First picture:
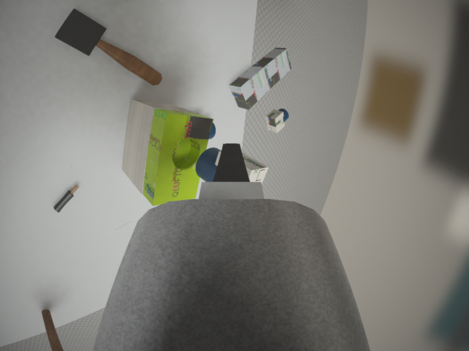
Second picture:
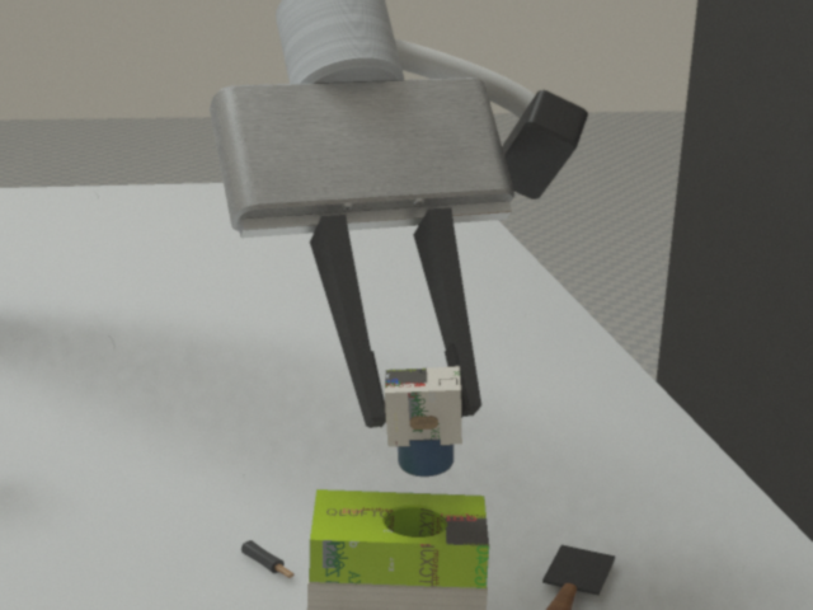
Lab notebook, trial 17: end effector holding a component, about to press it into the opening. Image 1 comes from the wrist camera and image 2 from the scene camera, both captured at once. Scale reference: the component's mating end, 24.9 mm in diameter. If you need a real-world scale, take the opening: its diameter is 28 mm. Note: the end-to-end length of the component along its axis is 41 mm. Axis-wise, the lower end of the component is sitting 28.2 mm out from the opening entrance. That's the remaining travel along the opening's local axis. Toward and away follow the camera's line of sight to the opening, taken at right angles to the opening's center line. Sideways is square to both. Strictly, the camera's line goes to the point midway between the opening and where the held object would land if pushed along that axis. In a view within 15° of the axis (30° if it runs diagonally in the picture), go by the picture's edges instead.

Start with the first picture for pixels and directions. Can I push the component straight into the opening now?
Not yet. Swing the component's tail end 2 deg up in the image and 6 deg toward the camera, pivoting on its tip. Move the component 2.4 mm down in the image and 2.9 mm away from the camera. Then push it straight in.
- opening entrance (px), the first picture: (187, 153)
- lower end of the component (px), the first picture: (207, 162)
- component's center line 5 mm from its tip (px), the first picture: (212, 165)
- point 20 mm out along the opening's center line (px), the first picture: (201, 162)
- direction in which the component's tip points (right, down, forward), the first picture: [-0.73, -0.45, 0.51]
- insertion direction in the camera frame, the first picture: [-0.70, -0.38, 0.60]
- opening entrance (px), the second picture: (415, 520)
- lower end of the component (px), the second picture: (426, 462)
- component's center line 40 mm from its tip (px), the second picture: (422, 382)
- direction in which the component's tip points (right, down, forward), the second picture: [0.05, 0.90, 0.42]
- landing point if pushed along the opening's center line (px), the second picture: (423, 519)
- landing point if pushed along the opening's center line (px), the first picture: (186, 149)

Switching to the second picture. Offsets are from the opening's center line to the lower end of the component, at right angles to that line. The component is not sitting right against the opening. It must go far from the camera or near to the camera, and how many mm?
Near to the camera, by 1.7 mm.

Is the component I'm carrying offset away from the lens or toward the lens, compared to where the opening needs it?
It's offset away from the lens.
